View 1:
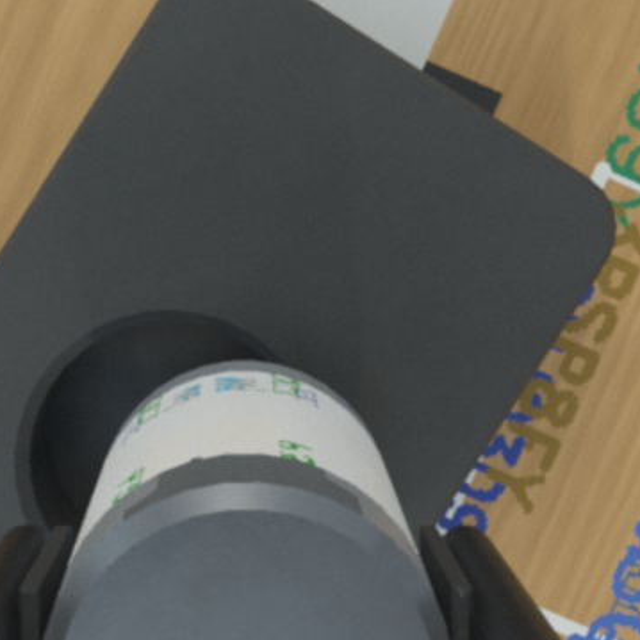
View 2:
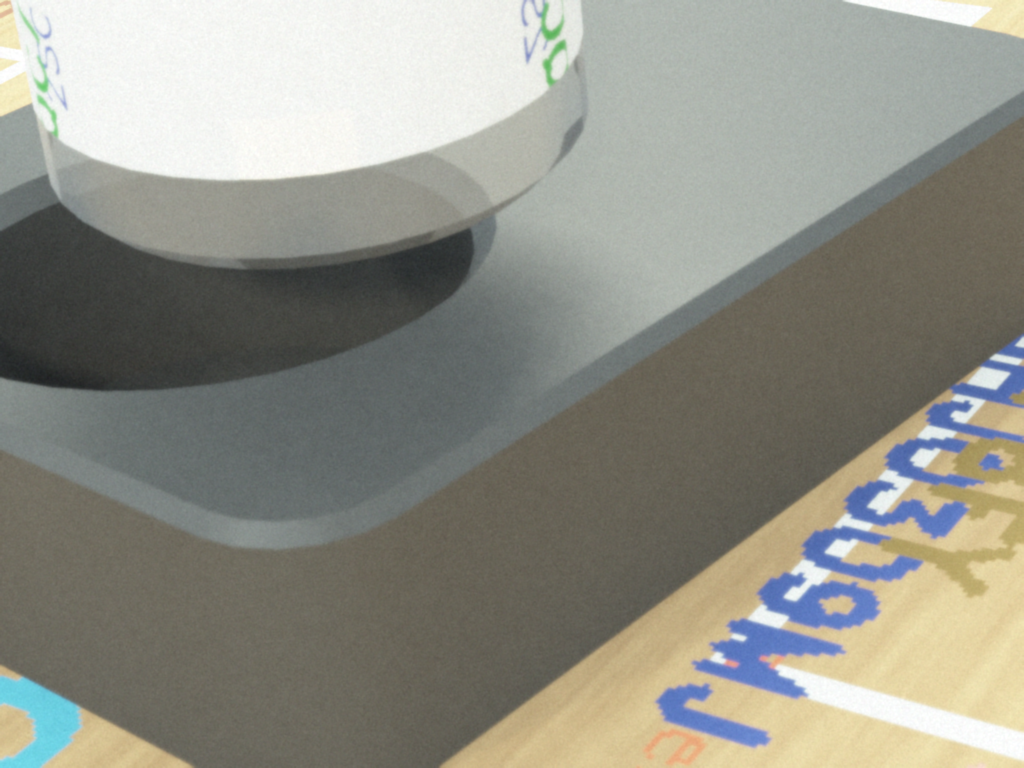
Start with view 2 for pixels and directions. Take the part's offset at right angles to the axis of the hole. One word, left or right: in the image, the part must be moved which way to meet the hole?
left

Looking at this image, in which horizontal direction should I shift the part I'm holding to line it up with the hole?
To the left.

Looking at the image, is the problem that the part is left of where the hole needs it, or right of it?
It's right of it.

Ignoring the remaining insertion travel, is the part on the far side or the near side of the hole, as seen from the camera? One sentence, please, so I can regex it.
It is on the near side.

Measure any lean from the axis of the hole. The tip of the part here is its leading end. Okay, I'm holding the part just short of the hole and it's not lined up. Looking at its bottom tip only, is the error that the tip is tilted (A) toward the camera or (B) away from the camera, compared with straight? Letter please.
B

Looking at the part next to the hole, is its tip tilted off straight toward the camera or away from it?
Its tip is tilted off away from the camera.

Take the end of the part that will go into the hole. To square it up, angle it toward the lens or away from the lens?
Toward the lens
